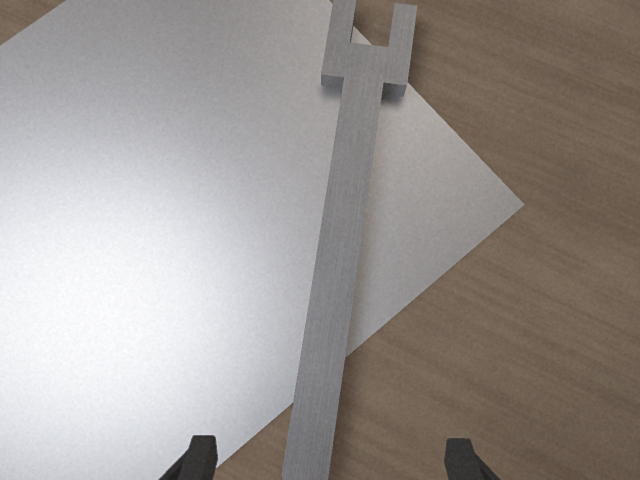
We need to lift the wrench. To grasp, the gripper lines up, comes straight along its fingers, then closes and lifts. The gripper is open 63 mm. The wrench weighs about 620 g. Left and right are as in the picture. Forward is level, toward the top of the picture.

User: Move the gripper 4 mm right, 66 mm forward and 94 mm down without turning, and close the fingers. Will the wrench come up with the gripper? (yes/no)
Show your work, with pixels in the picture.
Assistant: Open fingertips: [274, 266] and [404, 266]
Their height above the table: 19 mm
Way in: clear.
Between the pads: nothing. They close 6 mm short of it.
Answer: no

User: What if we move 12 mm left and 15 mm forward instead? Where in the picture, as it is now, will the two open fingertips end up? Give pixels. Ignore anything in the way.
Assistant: [178, 390] and [399, 392]

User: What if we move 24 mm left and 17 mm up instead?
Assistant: [104, 462] and [360, 465]
